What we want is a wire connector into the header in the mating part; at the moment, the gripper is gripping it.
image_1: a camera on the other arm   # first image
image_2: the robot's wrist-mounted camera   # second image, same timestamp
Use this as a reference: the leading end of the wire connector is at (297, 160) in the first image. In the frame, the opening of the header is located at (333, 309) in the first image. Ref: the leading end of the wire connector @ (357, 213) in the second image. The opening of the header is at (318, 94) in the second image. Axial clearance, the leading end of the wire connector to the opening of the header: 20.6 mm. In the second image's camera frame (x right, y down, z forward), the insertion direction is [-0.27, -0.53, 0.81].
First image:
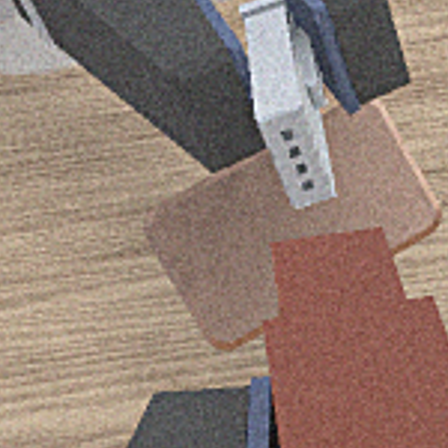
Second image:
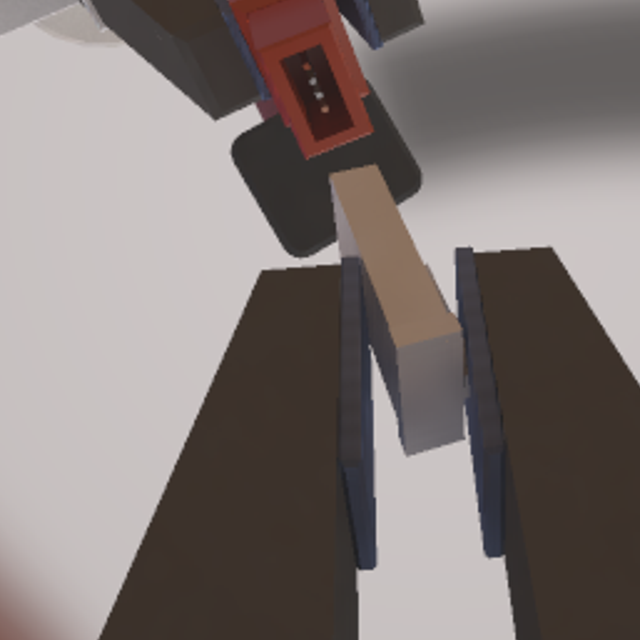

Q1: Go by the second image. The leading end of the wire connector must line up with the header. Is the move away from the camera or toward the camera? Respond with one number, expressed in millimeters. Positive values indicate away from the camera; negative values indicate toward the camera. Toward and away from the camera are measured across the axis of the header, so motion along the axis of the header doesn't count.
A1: -2.4

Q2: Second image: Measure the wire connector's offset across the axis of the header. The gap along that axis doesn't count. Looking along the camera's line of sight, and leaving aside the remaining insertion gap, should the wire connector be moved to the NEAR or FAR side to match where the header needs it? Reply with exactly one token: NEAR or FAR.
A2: NEAR

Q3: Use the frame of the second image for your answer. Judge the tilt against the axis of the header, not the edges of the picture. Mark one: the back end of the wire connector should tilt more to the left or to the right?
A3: left

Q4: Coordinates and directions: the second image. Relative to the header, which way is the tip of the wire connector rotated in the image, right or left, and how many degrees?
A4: Left, 2 degrees

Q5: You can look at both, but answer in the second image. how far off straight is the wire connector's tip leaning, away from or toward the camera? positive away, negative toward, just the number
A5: -3°

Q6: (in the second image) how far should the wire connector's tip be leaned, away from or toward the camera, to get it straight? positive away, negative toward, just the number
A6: +3°

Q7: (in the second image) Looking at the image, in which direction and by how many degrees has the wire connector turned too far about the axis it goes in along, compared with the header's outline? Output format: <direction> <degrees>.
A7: clockwise 14

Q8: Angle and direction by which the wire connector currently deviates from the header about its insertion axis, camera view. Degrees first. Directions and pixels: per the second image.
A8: 14° clockwise
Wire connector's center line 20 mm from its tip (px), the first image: (282, 63)
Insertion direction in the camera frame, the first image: [0.19, 0.58, -0.79]
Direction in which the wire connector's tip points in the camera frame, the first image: [0.16, 0.62, -0.77]
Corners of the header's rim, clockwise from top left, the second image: (278, 60), (321, 43), (355, 126), (315, 142)
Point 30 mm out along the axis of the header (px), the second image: (372, 253)
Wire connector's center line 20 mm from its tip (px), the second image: (418, 361)
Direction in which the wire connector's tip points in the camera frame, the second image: [-0.31, -0.55, 0.77]
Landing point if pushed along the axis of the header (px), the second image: (323, 112)
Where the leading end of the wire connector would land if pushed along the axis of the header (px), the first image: (327, 286)

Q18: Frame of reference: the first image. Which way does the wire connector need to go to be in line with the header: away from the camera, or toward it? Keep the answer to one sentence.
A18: It needs to go away from the camera.

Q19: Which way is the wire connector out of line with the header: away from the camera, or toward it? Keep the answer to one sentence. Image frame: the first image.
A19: It is out of line toward the camera.
